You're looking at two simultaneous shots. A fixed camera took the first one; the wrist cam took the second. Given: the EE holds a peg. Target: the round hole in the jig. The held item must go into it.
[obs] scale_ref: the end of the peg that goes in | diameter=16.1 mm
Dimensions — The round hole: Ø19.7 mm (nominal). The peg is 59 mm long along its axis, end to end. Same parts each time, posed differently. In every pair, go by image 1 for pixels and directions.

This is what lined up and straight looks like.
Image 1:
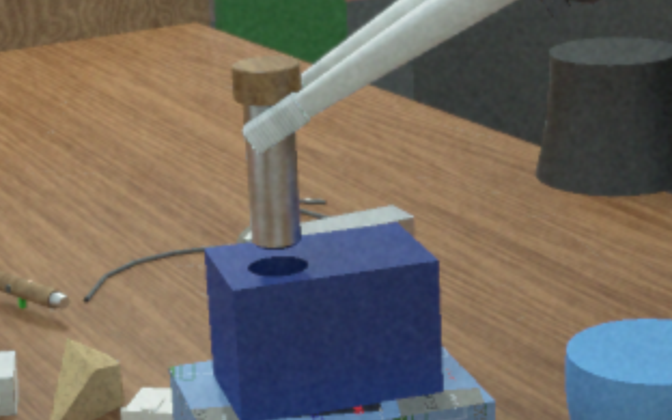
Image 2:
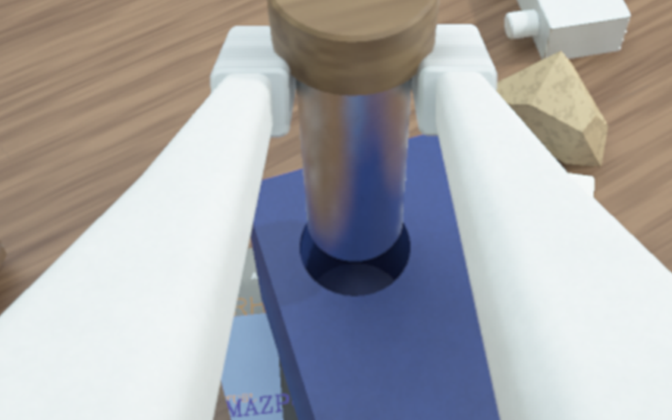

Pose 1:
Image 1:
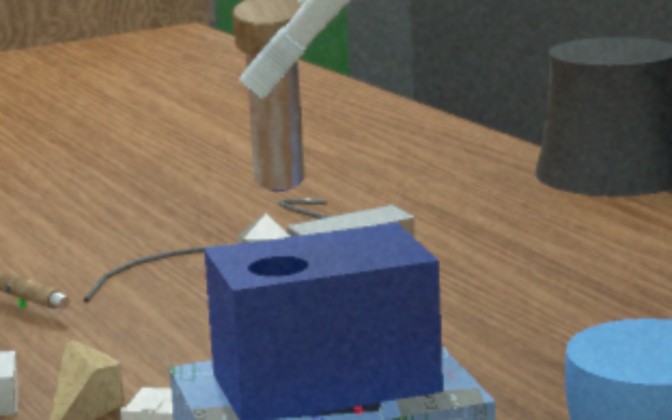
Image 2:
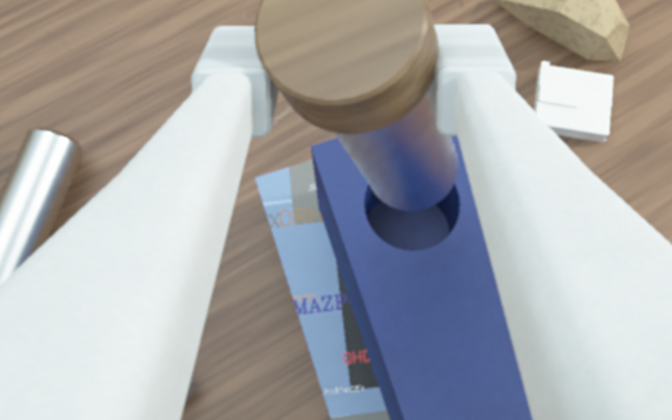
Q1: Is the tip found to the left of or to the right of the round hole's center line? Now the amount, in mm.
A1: 2.1 mm right
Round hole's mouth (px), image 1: x=278, y=266
